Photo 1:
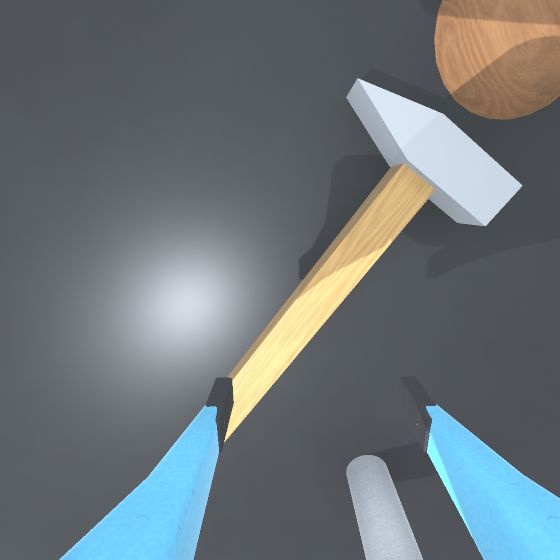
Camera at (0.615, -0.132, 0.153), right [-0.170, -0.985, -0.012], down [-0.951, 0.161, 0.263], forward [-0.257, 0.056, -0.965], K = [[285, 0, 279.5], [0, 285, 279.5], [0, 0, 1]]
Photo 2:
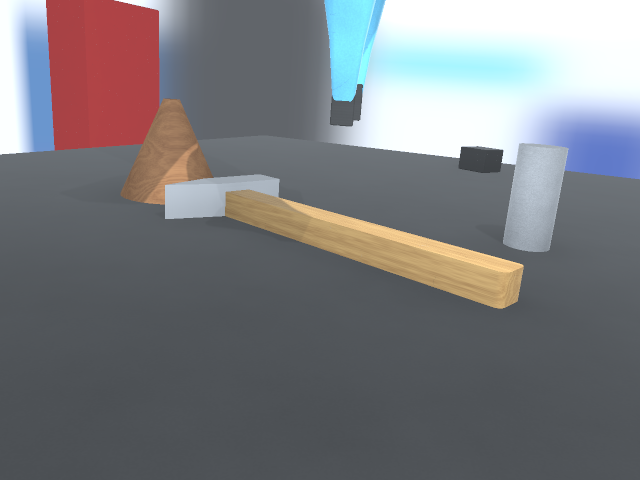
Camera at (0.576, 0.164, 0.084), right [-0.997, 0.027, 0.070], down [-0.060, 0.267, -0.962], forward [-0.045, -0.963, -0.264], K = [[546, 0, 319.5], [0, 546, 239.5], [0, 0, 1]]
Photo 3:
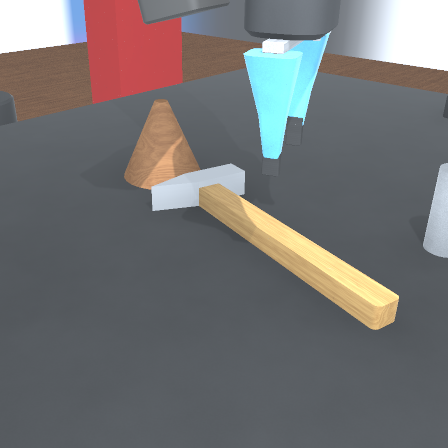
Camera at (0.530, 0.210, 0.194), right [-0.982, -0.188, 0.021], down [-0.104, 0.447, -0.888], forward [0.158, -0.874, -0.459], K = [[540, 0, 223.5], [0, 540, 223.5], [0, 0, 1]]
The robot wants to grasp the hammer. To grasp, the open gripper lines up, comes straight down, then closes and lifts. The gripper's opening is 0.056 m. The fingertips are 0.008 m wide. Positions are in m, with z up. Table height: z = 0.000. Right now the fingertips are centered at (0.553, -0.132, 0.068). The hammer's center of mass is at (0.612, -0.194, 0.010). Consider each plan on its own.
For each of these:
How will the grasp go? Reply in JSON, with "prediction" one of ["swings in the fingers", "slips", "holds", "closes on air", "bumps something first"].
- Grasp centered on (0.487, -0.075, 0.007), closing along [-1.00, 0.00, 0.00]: {"prediction": "bumps something first"}
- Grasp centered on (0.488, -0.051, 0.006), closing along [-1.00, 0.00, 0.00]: {"prediction": "slips"}
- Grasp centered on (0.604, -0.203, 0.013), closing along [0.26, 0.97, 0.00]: {"prediction": "bumps something first"}
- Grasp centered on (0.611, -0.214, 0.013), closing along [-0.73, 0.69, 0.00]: {"prediction": "holds"}
